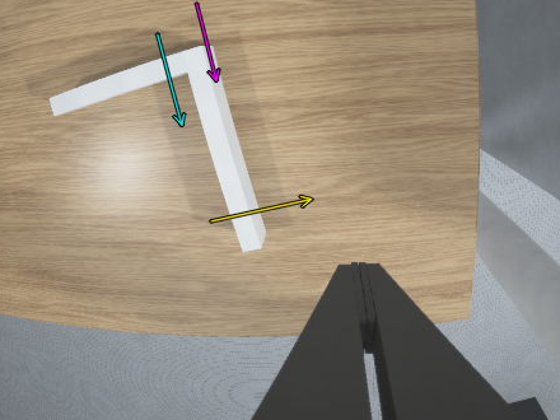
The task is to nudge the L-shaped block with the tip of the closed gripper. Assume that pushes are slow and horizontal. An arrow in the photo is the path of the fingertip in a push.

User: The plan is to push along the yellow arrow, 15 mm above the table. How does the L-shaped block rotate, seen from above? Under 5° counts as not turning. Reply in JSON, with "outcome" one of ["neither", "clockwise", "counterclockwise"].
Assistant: {"outcome": "counterclockwise"}
